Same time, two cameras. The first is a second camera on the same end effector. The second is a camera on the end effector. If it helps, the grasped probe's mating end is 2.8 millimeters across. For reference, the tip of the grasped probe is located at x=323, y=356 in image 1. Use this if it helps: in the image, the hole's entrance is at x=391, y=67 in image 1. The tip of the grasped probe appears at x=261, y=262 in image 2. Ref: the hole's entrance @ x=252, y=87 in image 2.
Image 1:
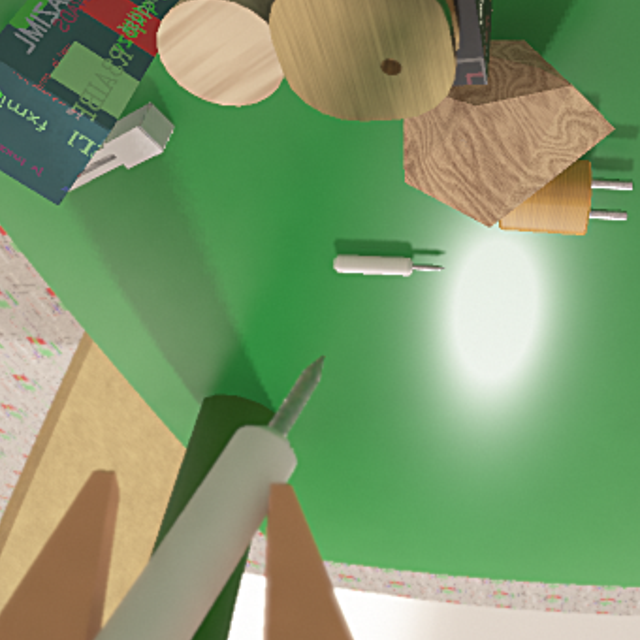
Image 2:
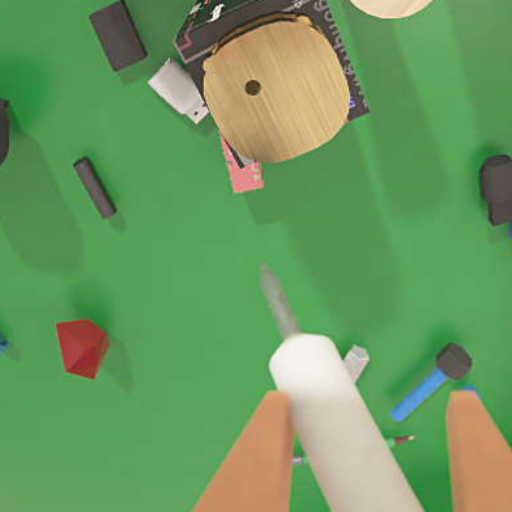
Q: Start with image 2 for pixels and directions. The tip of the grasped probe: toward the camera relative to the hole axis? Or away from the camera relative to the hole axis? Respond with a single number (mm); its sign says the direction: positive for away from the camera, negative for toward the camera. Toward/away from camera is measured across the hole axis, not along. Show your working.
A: Image 2: tip at x=261, y=262, hole at x=252, y=87
Image 1: tip at x=323, y=356, hole at x=391, y=67
Let g be the gap along the axis, d the offset away from image 2's camera, and s the offset to the right in image 2
s ≈ -0.4 mm
In image 2 it looks 27.4 mm out along the axis: 0.31 g + 0.95 d = 27.4
In image 1 it looks 44.1 mm out along the axis: 0.61 g - 0.79 d - 0.02 s = 44.1
Solving: g = 77.1 mm, d = 3.7 mm
Final answer: 3.7
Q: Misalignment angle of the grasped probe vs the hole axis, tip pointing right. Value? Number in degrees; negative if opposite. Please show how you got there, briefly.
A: Tip at x=261, y=262
30 mm back along its center line: x=332, y=422
If it were straight, that would be at x=276, y=414
The difference has a component of 56.7 px right
At about 8.25 px/mm, that's 56.7 / 8.25 = 6.9 mm
Its rear end leans asin(6.9 / 30) = 13° that way, so its tip points left
Final answer: -13
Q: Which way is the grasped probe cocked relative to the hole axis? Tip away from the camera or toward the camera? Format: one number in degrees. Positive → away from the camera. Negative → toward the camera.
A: -9
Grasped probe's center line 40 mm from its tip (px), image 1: x=188, y=570
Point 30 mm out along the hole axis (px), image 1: x=369, y=158
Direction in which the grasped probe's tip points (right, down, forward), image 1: [0.47, -0.58, 0.66]
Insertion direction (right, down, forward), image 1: [0.27, -0.76, 0.59]
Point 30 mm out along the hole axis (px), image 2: x=254, y=127
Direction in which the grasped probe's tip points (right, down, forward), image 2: [-0.42, -0.57, 0.70]
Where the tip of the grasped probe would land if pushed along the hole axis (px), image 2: x=252, y=99
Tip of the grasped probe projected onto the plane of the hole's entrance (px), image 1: x=396, y=54
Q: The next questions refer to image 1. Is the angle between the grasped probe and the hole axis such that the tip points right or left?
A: Right
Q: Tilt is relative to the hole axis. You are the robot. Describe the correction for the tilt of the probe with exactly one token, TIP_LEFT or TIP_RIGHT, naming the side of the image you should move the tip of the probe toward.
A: TIP_LEFT
